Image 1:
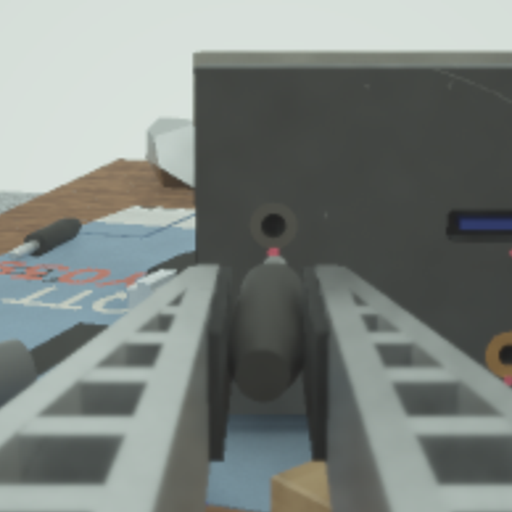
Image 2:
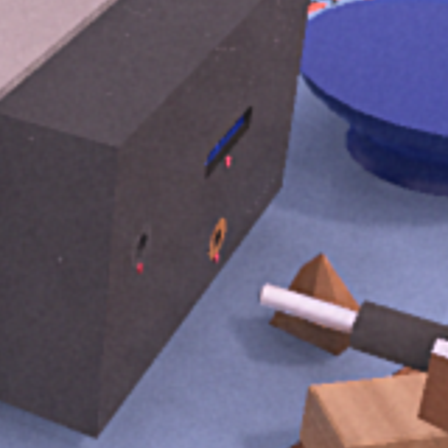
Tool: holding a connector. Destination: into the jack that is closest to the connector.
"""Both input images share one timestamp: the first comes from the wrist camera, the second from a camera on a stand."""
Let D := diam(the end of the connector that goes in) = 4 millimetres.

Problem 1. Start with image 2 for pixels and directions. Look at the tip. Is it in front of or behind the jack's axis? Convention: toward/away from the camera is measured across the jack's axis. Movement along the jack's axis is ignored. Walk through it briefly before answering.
Tip at [261, 293], jack at [141, 245]
Gap along the axis ≈ 24.1 mm
Pushed straight in, it lands at [140, 254]
Its miss has a component of 1.9 px away from the viewer
Scale that way ≈ 1.58 px/mm
Offset = 1.9 / 1.58 = 1.2 mm
=> Behind
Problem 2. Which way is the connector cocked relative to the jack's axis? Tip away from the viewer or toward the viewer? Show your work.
If it were straight, the connector would be seen about 78° from end-on
It's seen about 75° from end-on
Its tail end leans 78 - 75 = 3° toward the viewer, so its tip points away from the viewer
=> Away
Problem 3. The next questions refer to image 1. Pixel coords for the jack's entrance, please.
[273, 225]
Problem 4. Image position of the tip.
[275, 266]
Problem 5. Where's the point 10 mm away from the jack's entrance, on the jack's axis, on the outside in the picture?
[274, 236]
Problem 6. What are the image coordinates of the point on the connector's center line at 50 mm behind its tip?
[264, 358]
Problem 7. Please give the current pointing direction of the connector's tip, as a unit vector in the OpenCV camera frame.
[0.04, -0.20, 0.98]
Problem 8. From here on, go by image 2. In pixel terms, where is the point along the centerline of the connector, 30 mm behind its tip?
[427, 346]
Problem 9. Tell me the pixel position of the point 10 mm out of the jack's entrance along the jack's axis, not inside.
[190, 261]
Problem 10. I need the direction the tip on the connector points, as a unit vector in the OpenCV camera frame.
[-0.83, -0.26, 0.50]
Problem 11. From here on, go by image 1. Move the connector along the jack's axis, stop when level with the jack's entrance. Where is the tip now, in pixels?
[273, 236]
